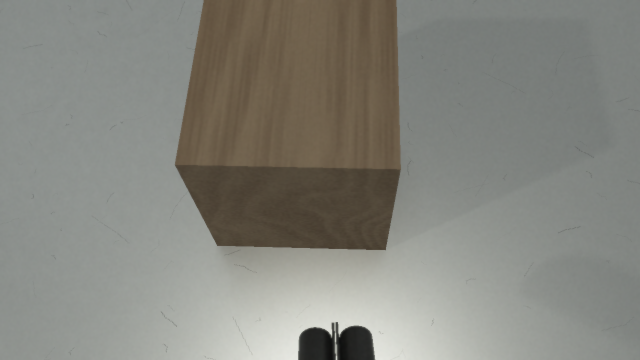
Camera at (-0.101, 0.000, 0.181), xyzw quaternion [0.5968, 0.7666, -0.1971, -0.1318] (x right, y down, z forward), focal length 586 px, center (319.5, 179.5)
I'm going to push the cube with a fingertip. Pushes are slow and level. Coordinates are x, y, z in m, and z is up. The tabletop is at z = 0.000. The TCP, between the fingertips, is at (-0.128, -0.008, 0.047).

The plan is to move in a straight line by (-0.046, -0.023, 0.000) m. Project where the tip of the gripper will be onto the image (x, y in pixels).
(295, 148)

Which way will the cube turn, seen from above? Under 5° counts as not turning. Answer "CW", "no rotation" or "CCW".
no rotation
